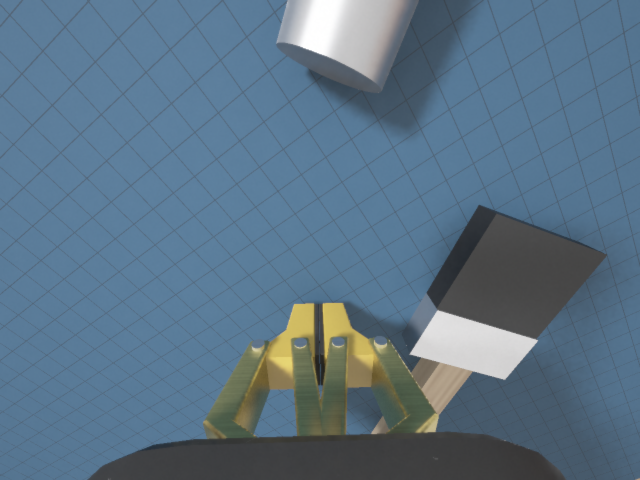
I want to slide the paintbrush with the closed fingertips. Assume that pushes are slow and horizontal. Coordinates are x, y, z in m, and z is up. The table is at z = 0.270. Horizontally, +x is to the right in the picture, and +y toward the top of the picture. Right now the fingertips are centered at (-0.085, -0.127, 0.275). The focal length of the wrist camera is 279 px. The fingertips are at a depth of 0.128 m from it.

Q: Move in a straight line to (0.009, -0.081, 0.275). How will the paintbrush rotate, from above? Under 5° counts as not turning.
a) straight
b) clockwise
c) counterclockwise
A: b

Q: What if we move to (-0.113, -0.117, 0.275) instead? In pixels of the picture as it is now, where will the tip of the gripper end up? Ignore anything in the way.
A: (257, 300)

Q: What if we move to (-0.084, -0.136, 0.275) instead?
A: (321, 333)

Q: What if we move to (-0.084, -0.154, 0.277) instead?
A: (321, 363)

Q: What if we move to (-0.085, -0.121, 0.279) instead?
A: (319, 311)

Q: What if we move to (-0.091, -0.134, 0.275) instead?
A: (306, 330)

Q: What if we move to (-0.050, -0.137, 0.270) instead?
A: (389, 326)
